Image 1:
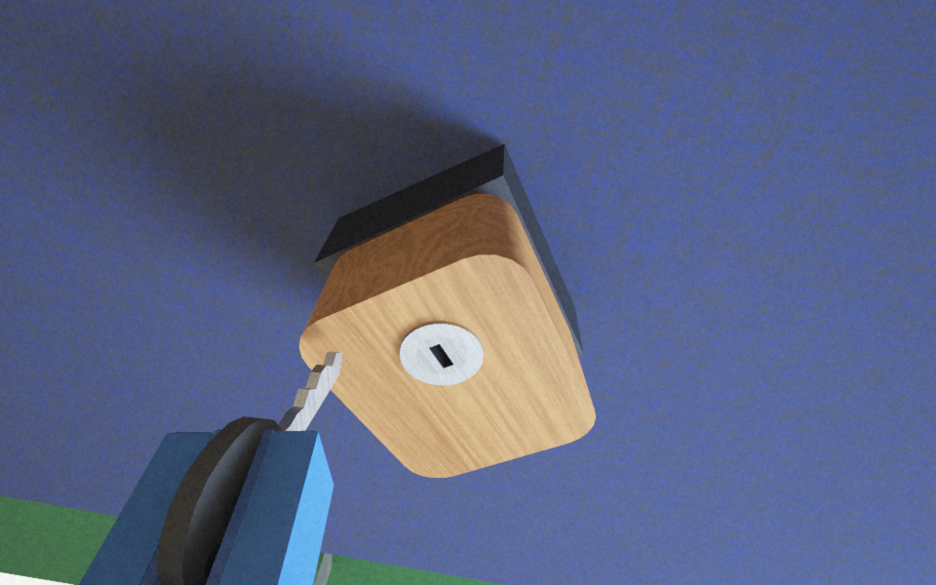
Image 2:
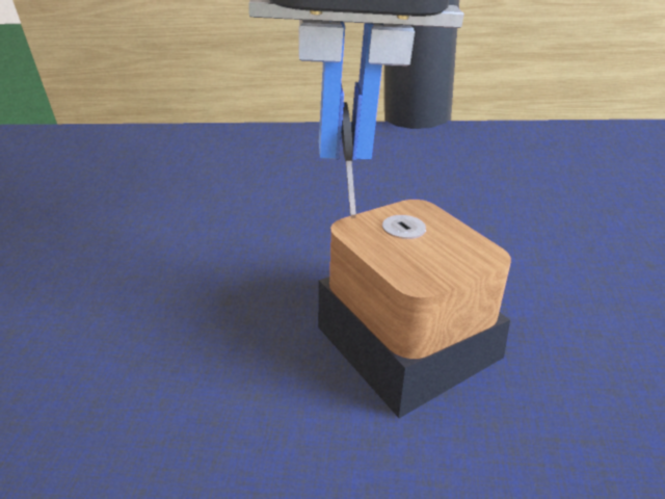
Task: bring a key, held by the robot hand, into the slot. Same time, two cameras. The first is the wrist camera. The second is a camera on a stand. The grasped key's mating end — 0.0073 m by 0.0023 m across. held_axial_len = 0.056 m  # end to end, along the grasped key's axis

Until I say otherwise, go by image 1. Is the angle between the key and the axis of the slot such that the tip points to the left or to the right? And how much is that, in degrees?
8 degrees right

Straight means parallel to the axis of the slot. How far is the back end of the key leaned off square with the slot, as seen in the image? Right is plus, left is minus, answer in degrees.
-8°

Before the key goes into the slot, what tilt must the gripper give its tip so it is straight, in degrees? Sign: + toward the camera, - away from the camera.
+8°

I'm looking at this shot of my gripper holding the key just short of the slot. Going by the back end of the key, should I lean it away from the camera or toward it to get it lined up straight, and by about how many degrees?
Away from the camera, 8°

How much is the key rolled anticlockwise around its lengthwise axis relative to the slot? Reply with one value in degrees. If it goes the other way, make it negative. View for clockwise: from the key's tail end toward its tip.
-28

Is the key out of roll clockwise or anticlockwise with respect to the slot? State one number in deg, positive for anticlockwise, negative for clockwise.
-28
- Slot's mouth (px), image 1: (441, 356)
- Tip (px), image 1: (337, 355)
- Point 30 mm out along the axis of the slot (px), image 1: (435, 460)
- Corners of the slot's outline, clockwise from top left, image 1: (428, 347), (439, 343), (454, 364), (443, 368)
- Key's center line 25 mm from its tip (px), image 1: (289, 427)
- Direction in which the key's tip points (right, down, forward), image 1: [0.10, -0.43, 0.90]
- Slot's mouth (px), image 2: (404, 225)
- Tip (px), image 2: (353, 217)
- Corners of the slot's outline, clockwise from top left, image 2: (396, 222), (401, 221), (411, 228), (406, 230)
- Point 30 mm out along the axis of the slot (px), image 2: (410, 170)
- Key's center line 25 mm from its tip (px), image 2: (349, 169)
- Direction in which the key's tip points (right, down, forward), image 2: [0.09, 0.91, 0.41]
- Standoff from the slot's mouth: 3.4 mm
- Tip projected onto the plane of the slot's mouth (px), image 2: (352, 223)
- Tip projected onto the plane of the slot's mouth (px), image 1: (340, 346)

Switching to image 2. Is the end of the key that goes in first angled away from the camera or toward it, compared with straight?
toward

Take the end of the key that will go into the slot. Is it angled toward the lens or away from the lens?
Toward the lens

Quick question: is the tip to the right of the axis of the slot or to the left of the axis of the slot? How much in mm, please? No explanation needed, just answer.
25.5 mm left

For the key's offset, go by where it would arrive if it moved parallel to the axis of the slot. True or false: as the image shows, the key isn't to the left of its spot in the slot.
False
